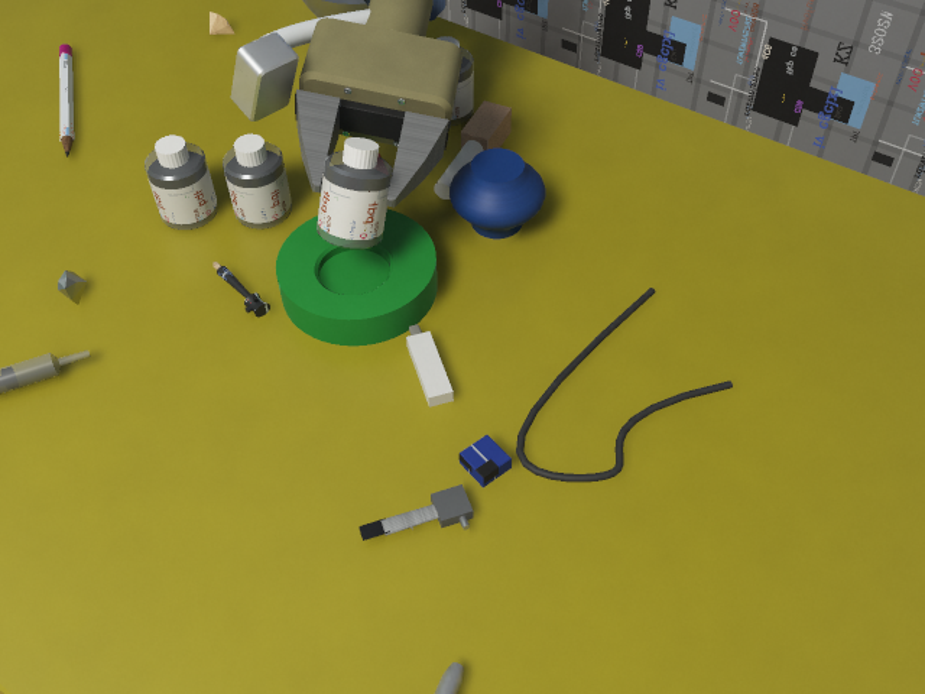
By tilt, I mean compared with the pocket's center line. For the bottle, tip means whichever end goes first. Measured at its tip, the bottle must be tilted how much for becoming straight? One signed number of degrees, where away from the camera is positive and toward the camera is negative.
+17°
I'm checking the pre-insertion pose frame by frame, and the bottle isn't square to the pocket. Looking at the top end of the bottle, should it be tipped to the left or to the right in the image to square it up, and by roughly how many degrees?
To the left, about 14°
